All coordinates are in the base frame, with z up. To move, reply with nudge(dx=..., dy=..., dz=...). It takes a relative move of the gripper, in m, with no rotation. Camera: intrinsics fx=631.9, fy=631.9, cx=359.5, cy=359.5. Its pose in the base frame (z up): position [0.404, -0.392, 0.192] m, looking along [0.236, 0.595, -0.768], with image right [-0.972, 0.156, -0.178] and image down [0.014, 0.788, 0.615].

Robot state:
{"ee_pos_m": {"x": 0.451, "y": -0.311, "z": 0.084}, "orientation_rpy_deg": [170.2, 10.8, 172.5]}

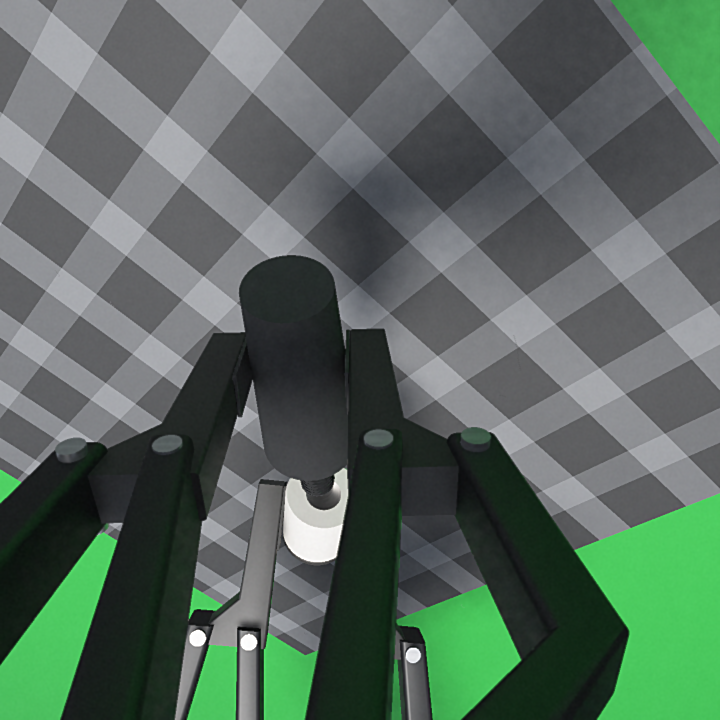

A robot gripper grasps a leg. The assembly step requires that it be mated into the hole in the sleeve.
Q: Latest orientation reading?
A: [170.2, 10.8, 172.5]
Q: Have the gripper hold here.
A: nudge(dx=0.000, dy=0.000, dz=0.000)
